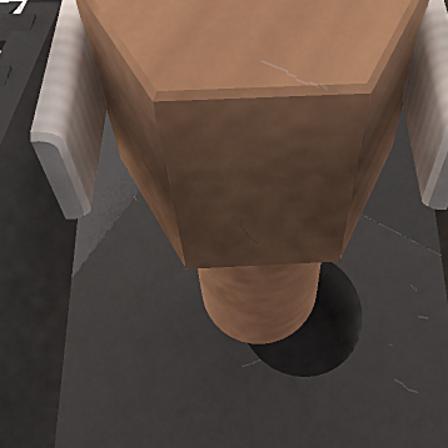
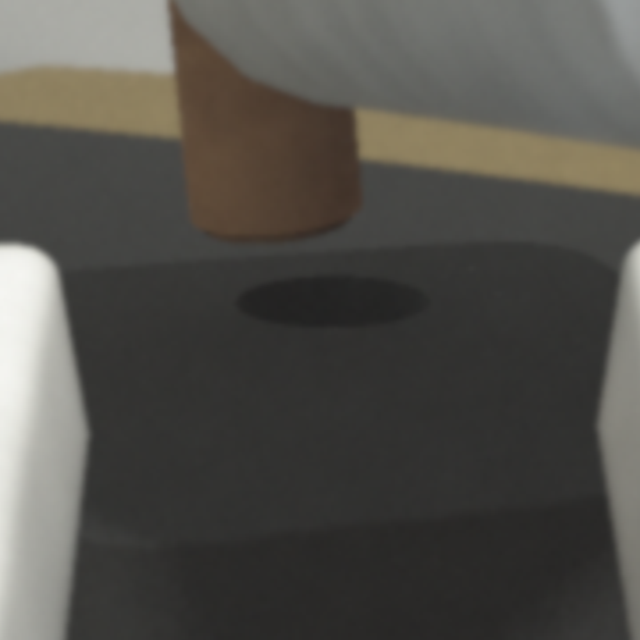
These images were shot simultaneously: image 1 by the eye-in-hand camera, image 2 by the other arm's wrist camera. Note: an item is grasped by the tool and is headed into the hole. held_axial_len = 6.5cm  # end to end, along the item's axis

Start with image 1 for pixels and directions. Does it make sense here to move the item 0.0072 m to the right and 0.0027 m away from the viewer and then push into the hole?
No. Tilt the item's top 5° to the right, pivoting on its leading end. Then make that move, and slide it straight in.

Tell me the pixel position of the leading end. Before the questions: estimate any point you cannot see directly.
(259, 287)

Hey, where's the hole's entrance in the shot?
(301, 310)

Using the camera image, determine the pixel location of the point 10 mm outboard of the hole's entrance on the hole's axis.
(310, 286)

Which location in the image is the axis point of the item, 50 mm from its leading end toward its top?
(257, 83)

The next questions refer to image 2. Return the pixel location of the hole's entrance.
(332, 300)

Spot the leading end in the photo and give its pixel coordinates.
(278, 222)

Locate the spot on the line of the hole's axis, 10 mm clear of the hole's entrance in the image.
(332, 206)

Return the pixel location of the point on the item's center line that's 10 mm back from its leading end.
(268, 124)

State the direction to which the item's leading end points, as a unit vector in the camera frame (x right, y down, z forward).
[0.07, 0.91, 0.41]

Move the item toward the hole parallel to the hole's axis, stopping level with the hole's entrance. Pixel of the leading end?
(279, 315)

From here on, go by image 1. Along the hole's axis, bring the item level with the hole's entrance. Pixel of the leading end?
(253, 311)

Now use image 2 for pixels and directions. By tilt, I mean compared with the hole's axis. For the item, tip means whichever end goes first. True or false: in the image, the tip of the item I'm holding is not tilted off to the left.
True

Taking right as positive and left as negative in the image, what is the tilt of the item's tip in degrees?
4°
